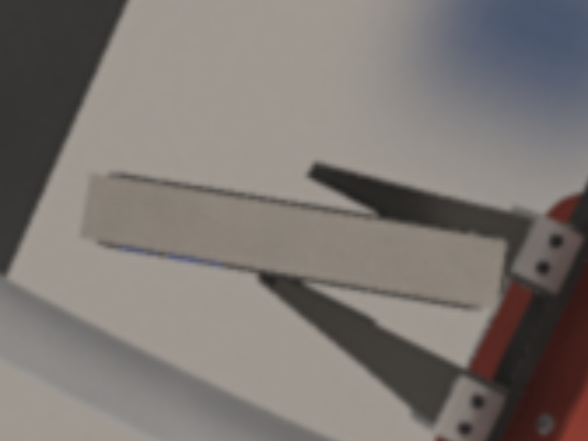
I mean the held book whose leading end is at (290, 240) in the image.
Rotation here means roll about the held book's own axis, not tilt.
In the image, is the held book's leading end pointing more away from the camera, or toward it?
toward
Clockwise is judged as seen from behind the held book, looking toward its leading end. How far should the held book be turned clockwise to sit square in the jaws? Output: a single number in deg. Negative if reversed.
-17.4
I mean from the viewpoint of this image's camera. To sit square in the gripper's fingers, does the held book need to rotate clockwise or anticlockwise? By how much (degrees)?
clockwise, 17.4°
